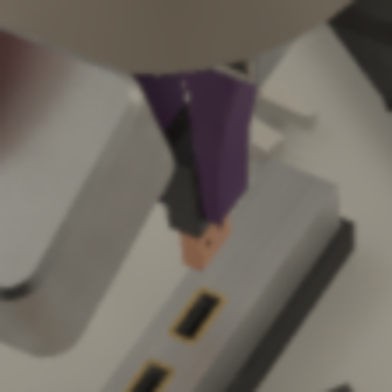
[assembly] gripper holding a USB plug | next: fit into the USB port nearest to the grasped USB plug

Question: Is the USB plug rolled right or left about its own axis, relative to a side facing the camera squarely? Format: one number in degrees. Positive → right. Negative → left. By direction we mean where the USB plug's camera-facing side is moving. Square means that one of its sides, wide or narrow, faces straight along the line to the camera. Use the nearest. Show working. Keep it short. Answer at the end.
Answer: Across its tip, its midline runs from (197, 244) to (217, 252)
Square to the camera, that would run from (196, 250) to (218, 247)
So it's rolled about 36° left
Answer: -36

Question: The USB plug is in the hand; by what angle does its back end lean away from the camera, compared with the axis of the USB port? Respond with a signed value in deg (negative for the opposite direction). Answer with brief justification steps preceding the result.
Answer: If it were straight, the USB plug would be seen about 40° from end-on
It's seen about 40° from end-on
Its back end leans 40 - 40 = 0°
Answer: 0

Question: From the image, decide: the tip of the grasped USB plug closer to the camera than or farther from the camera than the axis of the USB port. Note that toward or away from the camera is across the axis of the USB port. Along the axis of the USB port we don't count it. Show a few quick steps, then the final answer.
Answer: Tip at (207, 248), USB port at (197, 315)
Gap along the axis ≈ 16.7 mm
Pushed straight in, it lands at (214, 301)
Its miss has a component of 12.5 px farther from the camera
Scale that way ≈ 3.77 px/mm
Offset = 12.5 / 3.77 = 3.3 mm
Answer: Farther

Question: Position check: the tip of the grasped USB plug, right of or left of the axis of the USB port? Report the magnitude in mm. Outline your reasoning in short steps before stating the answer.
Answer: Tip at (207, 248), USB port at (197, 315)
Gap along the axis ≈ 16.7 mm
Pushed straight in, it lands at (214, 301)
Its miss has a component of 18.5 px right
Scale that way ≈ 4.84 px/mm
Offset = 18.5 / 4.84 = 3.8 mm
Answer: 3.8 mm right
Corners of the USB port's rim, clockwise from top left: (202, 291), (222, 299), (192, 341), (172, 332)
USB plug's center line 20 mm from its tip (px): (198, 182)
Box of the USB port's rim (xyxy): [172, 291, 222, 341]
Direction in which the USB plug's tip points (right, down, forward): [-0.01, 0.53, 0.85]
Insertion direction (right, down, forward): [-0.01, 0.53, 0.85]
